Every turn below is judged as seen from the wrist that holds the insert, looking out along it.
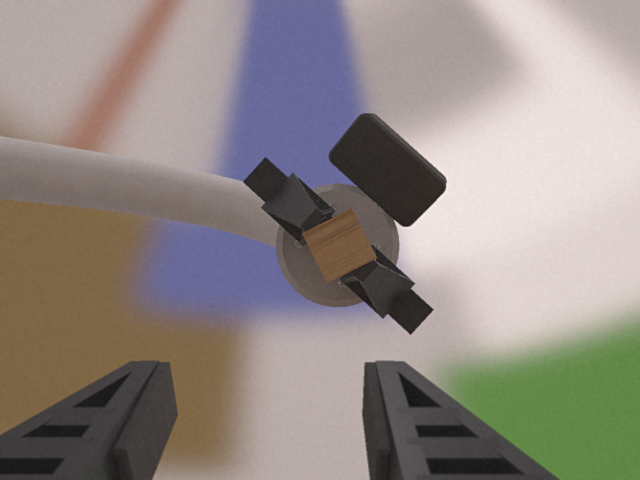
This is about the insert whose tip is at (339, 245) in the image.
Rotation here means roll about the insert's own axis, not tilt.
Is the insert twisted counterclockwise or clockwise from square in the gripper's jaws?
counterclockwise
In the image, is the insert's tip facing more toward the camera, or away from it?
toward
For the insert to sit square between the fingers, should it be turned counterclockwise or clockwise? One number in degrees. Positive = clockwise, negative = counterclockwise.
21
